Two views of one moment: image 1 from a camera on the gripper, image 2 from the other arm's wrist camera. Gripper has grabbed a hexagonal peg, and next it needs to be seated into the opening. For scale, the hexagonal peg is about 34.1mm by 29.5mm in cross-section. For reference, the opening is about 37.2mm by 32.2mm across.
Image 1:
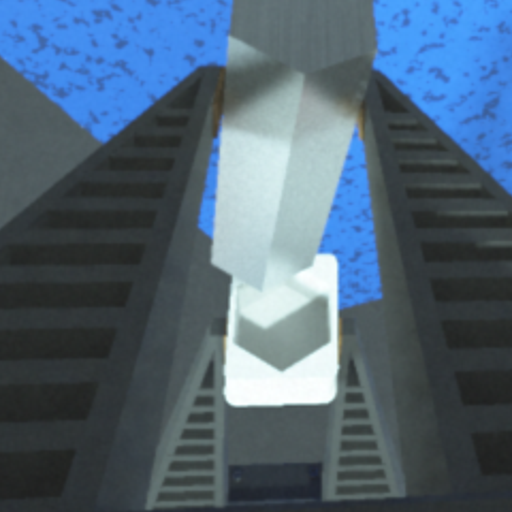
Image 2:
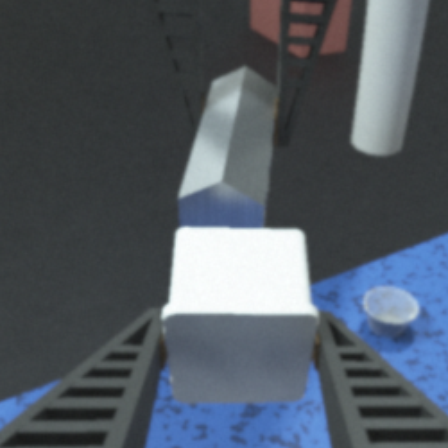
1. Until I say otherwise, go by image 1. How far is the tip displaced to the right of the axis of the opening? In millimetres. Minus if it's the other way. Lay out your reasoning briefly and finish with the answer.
Tip at [264, 238], opening at [283, 313]
Gap along the axis ≈ 36.5 mm
Pushed straight in, it lands at [265, 280]
Its miss has a component of 17.8 px to the left
Scale that way ≈ 2.99 px/mm
Offset = 17.8 / 2.99 = 6.0 mm
Final answer: -6.0
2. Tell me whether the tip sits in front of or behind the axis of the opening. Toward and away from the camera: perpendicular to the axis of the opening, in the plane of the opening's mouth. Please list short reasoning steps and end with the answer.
Image 1: tip at [264, 238], opening at [283, 313]
Image 2: tip at [221, 222], opening at [240, 278]
Let g be the gap along the axis, d the offset away from image 1's camera, and s the offset to the right in image 1
s ≈ -6.0 mm
In image 1 it looks 21.5 mm out along the axis: 0.29 g + 0.96 d + 0.04 s = 21.5
In image 2 it looks 19.8 mm out along the axis: 0.75 g - 0.66 d - 0.04 s = 19.8
Solving: g = 36.3 mm, d = 11.7 mm
Final answer: behind
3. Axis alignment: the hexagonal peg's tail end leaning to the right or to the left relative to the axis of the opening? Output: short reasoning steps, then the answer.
Tip at [264, 238]
50 mm back along its center line: [282, 140]
If it were straight, that would be at [261, 157]
The difference has a component of 20.8 px to the right
At about 4.1 px/mm, that's 20.8 / 4.1 = 5.1 mm
Its tail end leans asin(5.1 / 50) = 6° that way, so its tip points to the left
Final answer: right
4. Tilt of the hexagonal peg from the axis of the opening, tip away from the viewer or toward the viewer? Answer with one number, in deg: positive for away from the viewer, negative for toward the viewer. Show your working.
If it were straight, the hexagonal peg would be seen about 23° from end-on
It's seen about 29° from end-on
Its tail end leans 29 - 23 = 6° away from the viewer, so its tip points toward the viewer
Final answer: -6
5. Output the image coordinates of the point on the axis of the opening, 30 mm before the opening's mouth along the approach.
[284, 282]
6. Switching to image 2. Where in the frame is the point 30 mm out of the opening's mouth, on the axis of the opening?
[240, 211]
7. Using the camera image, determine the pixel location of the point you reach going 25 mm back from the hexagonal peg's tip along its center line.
[228, 183]
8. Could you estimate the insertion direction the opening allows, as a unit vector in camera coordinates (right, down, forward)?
[0.07, 0.78, -0.63]
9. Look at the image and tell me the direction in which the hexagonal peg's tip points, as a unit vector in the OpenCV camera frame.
[-0.02, 0.70, -0.71]
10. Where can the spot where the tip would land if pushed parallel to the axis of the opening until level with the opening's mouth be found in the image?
[219, 301]
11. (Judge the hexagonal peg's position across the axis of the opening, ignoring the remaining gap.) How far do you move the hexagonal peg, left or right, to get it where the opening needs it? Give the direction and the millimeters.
6.4 mm right
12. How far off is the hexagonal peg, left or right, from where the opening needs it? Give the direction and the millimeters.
6.4 mm left
